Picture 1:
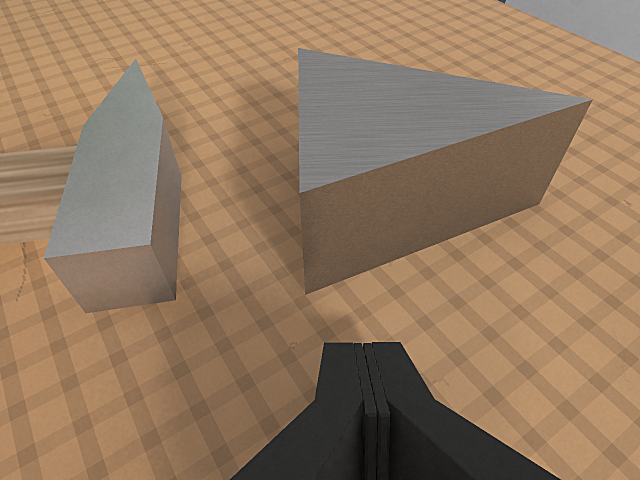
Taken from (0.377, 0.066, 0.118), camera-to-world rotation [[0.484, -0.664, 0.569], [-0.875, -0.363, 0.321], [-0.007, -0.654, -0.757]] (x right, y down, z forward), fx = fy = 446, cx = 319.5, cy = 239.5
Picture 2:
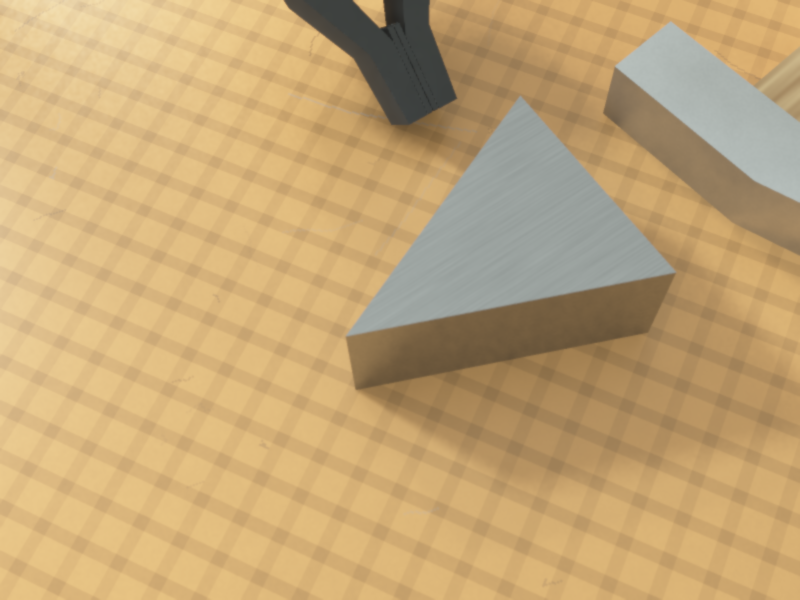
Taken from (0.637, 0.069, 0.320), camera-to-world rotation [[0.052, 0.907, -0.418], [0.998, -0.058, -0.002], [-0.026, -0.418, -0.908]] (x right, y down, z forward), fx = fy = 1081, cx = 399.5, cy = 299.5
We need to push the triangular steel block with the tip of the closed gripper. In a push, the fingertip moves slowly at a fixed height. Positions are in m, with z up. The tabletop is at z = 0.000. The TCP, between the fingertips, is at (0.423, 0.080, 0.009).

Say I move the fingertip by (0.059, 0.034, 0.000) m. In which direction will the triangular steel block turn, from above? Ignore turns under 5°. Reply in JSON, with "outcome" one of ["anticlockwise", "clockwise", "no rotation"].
{"outcome": "clockwise"}

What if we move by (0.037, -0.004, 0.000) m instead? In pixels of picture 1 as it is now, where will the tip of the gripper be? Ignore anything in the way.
(428, 282)

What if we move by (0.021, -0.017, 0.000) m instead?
(452, 343)
